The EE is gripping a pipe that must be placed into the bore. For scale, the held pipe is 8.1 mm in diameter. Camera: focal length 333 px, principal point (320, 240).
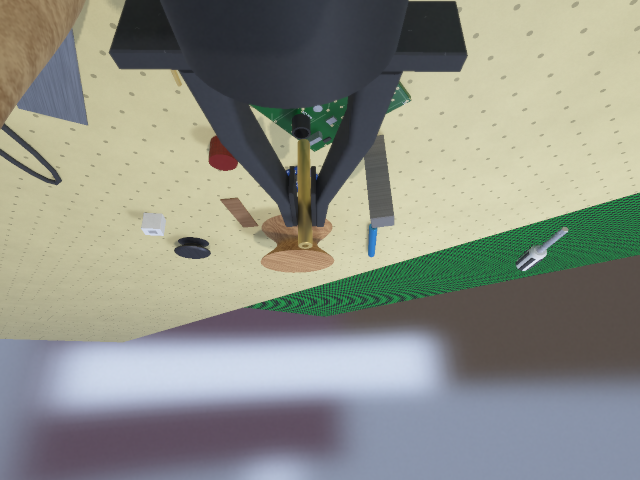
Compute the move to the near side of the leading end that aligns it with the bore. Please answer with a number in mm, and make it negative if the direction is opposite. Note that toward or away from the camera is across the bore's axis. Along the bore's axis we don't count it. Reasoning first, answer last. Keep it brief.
Leading end at (303, 143), bore at (301, 133)
Gap along the axis ≈ 11.1 mm
Pushed straight in, it lands at (303, 129)
Its miss has a component of 3.8 px to the near side
Scale that way ≈ 1.0 px/mm
Offset = 3.8 / 1.0 = 3.8 mm
So: -3.8
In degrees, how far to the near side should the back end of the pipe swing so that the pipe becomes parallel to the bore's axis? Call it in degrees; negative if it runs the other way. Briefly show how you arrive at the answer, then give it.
Leading end at (303, 143)
50 mm back along its center line: (304, 207)
If it were straight, that would be at (305, 211)
The difference has a component of 3.3 px to the near side
At about 0.76 px/mm, that's 3.3 / 0.76 = 4.3 mm
Its back end leans asin(4.3 / 50) = 5° that way, so its leading end points to the far side
So: -5
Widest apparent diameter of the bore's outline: 15 px
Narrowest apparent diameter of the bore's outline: 10 px
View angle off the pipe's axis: 47°
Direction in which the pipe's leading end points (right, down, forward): [-0.04, -0.89, 0.45]
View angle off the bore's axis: 51°
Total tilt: 5°
